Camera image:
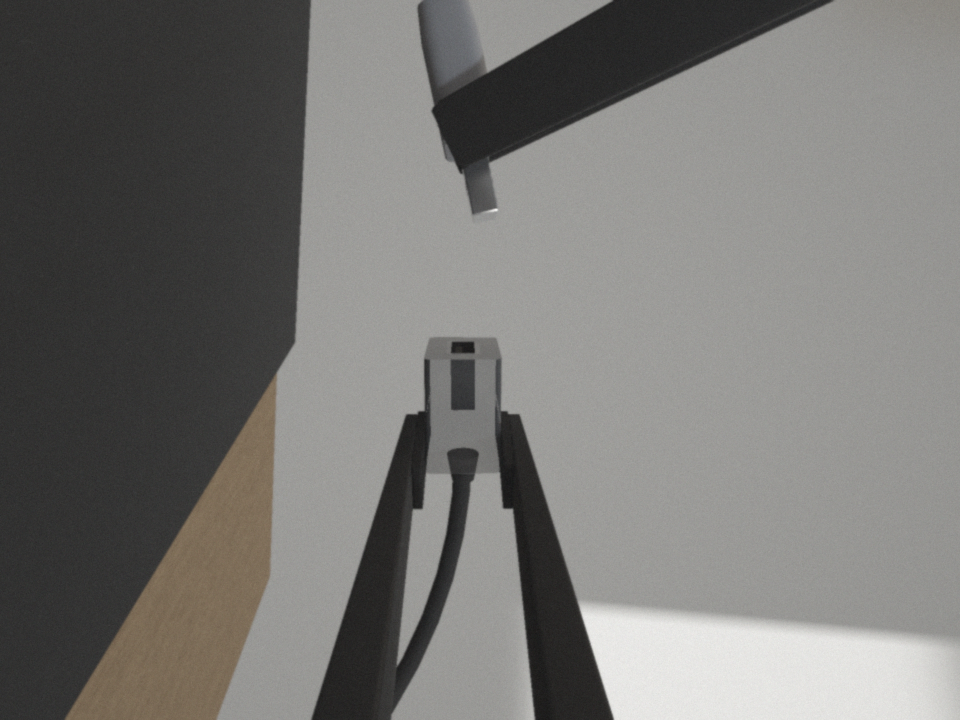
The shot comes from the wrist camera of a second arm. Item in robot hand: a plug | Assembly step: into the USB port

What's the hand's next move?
Tilt the plug's tail end 12° right and 7° closer to the camera, pivoting on its tip. Shift the plug 4.2 mm left and 17.2 mm farther from the camera. Then guide it straight in.
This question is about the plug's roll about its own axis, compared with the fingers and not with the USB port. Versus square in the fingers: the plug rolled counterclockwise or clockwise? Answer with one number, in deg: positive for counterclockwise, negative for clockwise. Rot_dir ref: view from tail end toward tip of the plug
1
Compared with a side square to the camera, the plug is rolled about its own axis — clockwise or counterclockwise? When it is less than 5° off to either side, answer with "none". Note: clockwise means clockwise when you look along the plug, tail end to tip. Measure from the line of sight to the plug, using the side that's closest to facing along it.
none
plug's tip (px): x=485, y=217
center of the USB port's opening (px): x=462, y=347
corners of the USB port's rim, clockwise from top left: x=451, y=341, x=474, y=341, x=475, y=353, x=450, y=353
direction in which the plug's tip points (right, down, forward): [0.21, 0.97, 0.10]
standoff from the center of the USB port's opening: 27.0 mm
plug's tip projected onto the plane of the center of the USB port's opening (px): x=484, y=366
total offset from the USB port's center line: 17.7 mm
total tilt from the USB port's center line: 14°
